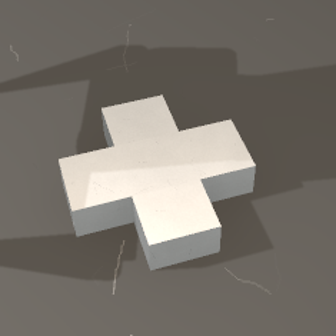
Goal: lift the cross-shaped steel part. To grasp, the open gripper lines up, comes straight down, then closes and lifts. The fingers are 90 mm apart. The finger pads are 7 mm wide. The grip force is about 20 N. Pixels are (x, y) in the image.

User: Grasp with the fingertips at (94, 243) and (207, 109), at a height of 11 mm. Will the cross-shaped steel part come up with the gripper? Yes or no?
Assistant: Yes
